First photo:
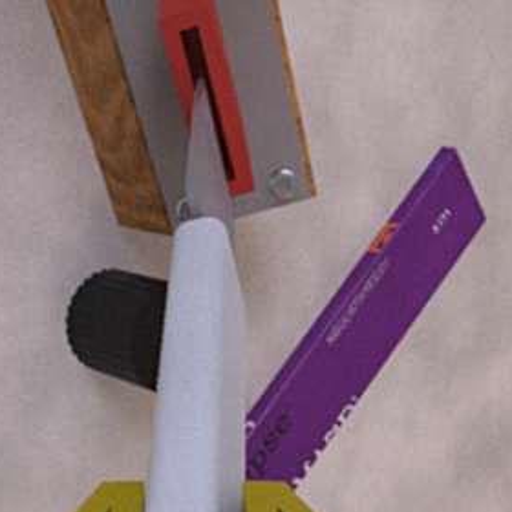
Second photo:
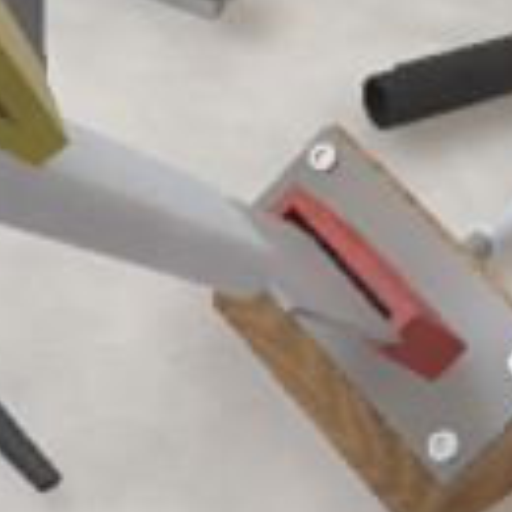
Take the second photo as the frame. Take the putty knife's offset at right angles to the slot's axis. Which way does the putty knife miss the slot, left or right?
right
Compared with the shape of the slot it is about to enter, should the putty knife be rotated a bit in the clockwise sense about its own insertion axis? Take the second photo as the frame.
No
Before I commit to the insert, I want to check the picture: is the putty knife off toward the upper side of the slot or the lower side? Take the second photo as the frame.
It's off toward the lower side in the picture.
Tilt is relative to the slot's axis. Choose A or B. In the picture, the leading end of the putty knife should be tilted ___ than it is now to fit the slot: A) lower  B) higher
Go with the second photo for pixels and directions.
A
